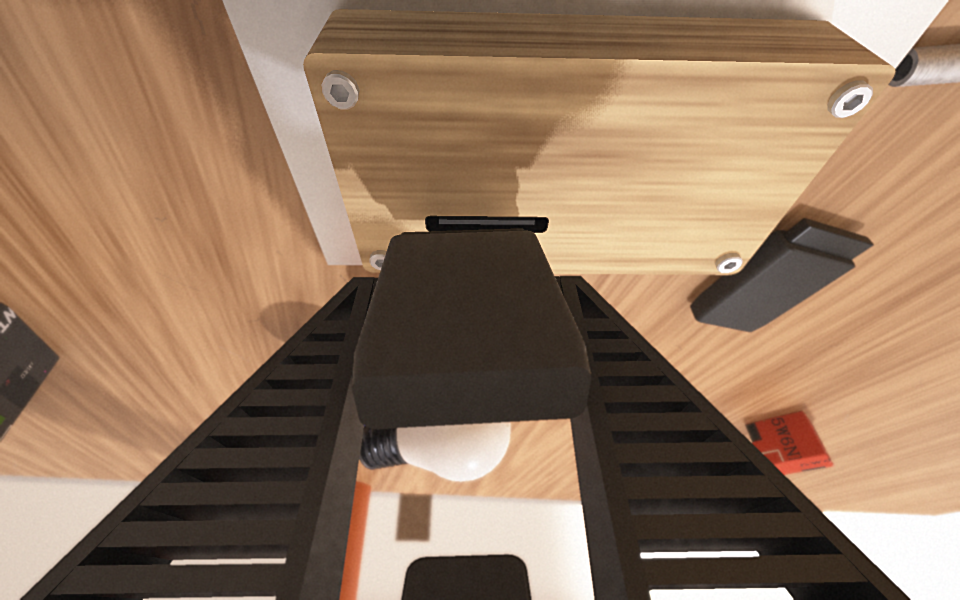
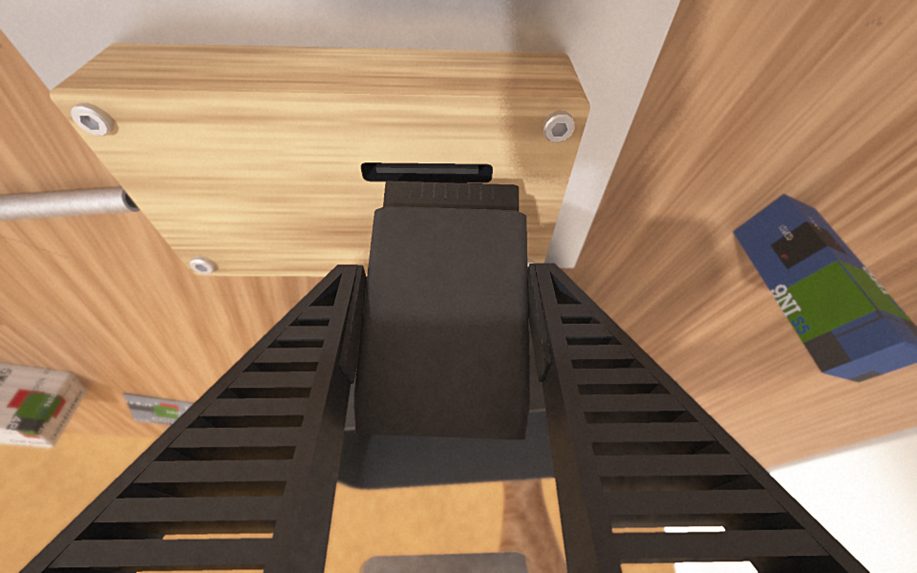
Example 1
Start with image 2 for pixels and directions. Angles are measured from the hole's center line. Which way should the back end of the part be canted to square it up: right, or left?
It should be canted right.
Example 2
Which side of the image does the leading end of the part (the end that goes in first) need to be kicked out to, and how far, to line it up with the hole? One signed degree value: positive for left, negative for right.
1.5°
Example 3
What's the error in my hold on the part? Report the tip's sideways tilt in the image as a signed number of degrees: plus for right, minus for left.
1.5°
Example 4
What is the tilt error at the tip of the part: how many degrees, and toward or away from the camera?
20.4° toward the camera
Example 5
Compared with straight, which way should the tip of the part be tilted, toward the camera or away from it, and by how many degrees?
Away from the camera, 20.4°
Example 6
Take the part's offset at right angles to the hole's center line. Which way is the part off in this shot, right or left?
It's off to the right.
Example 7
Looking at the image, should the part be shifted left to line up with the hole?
Yes
